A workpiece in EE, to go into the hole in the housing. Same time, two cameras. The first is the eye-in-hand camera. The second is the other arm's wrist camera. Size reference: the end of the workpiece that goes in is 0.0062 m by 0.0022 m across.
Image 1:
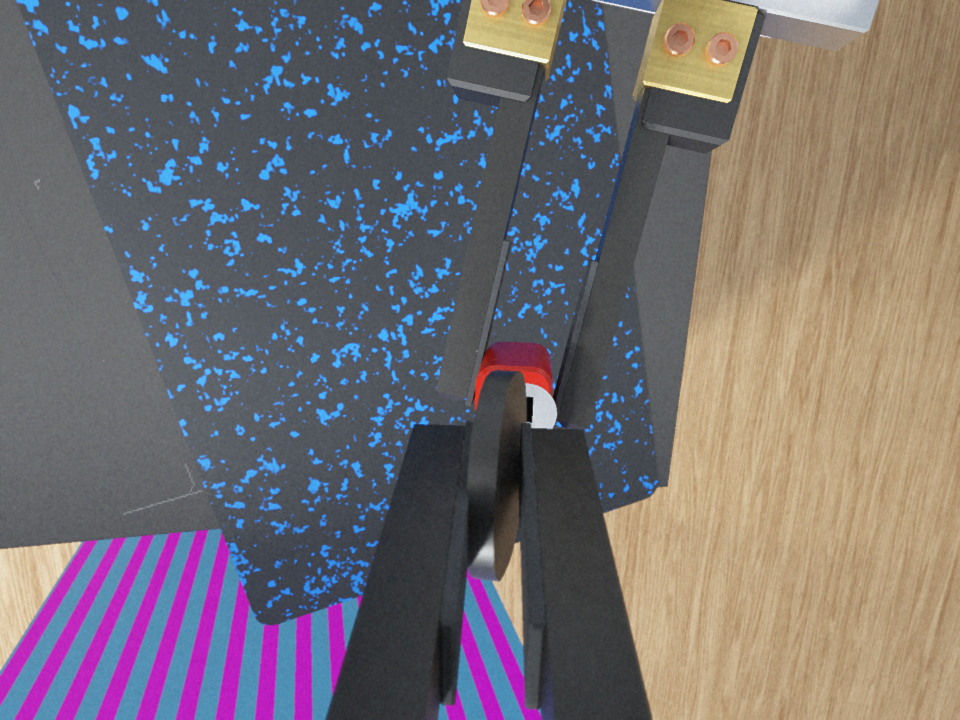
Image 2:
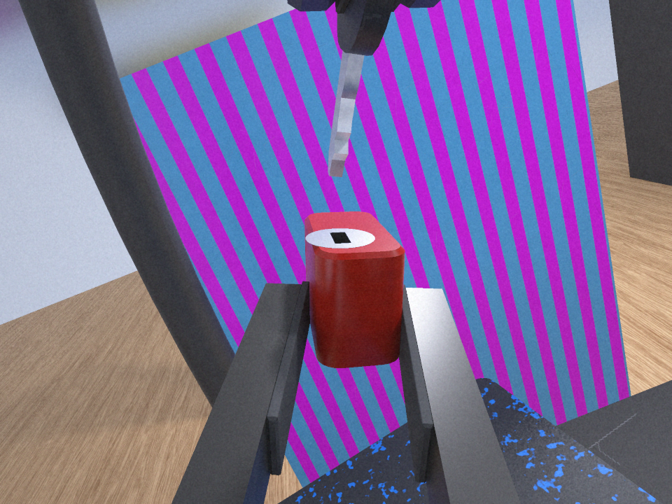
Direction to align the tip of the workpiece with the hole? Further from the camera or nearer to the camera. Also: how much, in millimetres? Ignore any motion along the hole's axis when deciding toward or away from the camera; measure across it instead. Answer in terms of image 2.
Further, 0.1 mm
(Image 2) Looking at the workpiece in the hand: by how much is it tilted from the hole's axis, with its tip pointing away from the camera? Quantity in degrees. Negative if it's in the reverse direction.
12
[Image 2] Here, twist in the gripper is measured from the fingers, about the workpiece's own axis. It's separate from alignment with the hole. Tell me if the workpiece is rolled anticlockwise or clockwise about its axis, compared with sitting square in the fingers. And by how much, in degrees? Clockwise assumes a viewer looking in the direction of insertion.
Clockwise, 2°
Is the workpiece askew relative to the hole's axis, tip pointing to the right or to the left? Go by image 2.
Left
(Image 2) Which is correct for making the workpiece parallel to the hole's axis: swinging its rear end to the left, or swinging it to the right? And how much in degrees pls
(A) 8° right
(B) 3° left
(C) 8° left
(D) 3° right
C
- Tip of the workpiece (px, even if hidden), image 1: [529, 434]
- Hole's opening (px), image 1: [525, 412]
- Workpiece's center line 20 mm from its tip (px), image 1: [513, 454]
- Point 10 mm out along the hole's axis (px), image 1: [524, 431]
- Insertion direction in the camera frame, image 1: [0.09, -0.26, 0.96]
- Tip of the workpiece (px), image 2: [334, 174]
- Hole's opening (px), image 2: [340, 237]
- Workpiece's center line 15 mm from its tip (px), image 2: [348, 81]
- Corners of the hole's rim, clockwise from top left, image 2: [329, 232], [344, 232], [351, 243], [335, 243]
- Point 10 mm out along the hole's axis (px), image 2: [340, 181]
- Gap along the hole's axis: 11.1 mm
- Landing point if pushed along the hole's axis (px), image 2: [335, 237]
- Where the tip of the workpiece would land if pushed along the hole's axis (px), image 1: [530, 413]
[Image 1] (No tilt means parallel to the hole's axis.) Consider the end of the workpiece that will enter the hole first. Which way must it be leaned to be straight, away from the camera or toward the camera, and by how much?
Toward the camera, 13°
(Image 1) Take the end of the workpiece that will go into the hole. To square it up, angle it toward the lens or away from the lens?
Toward the lens
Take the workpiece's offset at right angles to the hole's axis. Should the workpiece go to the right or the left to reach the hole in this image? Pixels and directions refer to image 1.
The left
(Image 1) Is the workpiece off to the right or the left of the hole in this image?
The right
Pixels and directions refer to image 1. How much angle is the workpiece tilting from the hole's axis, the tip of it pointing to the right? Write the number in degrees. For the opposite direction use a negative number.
7
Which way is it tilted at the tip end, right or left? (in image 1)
right
